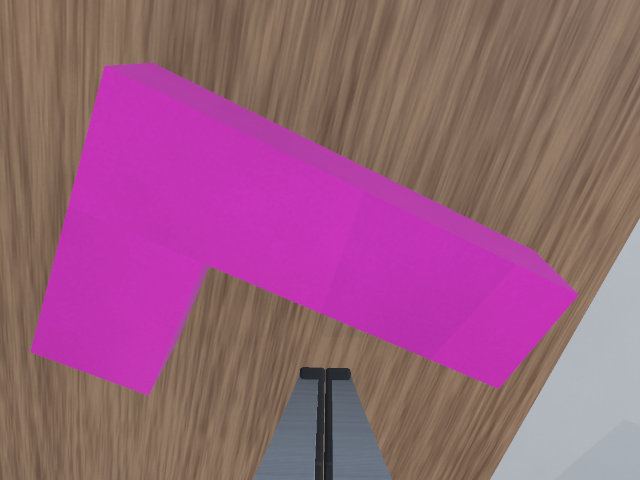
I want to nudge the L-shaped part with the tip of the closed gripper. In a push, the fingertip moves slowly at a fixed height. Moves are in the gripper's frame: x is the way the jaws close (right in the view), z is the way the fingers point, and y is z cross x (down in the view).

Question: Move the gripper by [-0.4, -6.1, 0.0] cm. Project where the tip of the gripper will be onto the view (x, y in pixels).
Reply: [309, 165]

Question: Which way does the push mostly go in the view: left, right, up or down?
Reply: up

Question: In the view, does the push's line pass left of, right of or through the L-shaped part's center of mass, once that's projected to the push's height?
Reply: Right of it

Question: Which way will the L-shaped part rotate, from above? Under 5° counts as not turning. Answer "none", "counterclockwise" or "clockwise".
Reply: counterclockwise

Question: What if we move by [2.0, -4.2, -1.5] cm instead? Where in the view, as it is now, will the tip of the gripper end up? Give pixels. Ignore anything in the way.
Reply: [422, 270]

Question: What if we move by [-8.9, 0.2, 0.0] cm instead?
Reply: [16, 373]
